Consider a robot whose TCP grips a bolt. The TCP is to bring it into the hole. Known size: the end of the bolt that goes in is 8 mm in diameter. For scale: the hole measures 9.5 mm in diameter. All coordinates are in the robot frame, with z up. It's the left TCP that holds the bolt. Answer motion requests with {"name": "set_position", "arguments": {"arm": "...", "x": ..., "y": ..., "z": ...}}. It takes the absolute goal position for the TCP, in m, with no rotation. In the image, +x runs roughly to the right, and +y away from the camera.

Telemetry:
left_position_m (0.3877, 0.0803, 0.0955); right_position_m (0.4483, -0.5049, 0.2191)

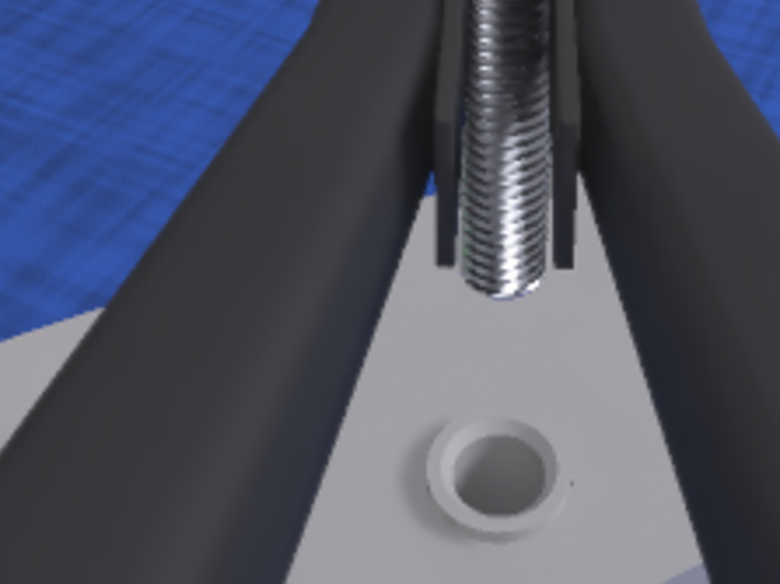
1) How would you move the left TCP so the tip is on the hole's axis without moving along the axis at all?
{"name": "set_position", "arguments": {"arm": "left", "x": 0.3876, "y": 0.0816, "z": 0.0955}}
